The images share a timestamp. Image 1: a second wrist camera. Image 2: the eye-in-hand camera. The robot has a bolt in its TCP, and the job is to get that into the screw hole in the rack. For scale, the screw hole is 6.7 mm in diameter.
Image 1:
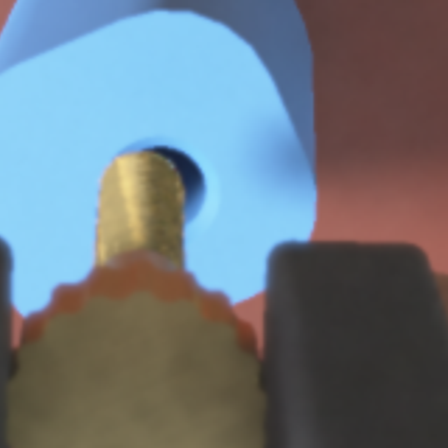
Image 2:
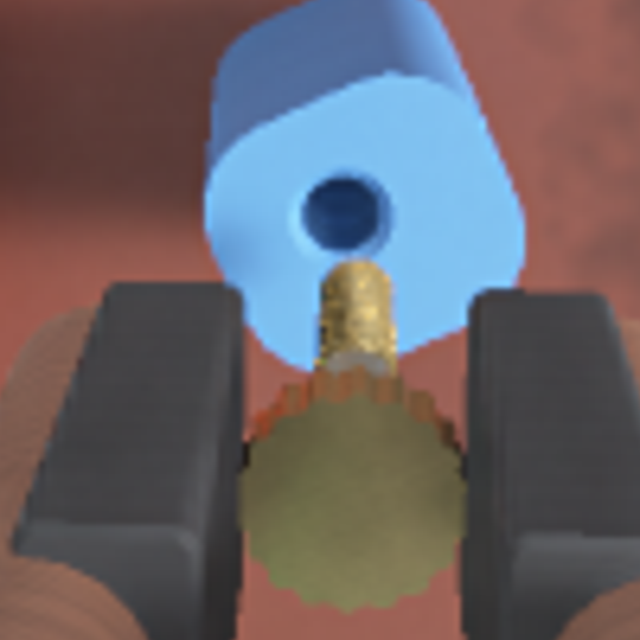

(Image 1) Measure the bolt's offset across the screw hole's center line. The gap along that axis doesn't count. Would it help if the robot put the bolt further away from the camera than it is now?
Yes
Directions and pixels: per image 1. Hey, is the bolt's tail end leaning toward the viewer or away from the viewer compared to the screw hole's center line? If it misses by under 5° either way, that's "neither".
neither
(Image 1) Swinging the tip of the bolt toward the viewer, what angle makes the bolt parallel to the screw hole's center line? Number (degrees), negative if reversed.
0.5
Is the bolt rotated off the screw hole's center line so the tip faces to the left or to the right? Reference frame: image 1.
left
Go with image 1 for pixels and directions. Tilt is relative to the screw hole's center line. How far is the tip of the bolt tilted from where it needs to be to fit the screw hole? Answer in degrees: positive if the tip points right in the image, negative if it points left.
-3.0°
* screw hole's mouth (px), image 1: x=160, y=193
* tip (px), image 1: x=140, y=190
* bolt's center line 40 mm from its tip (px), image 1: x=135, y=417
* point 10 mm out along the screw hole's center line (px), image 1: x=153, y=236
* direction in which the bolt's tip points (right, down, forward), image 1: [0.02, -0.28, 0.96]
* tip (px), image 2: x=357, y=291
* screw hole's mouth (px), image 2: x=341, y=218
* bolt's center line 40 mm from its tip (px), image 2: x=352, y=504
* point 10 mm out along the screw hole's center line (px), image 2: x=346, y=255
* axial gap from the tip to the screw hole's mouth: 0.95 cm
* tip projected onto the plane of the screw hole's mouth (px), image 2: x=352, y=254
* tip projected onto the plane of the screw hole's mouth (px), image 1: x=148, y=151
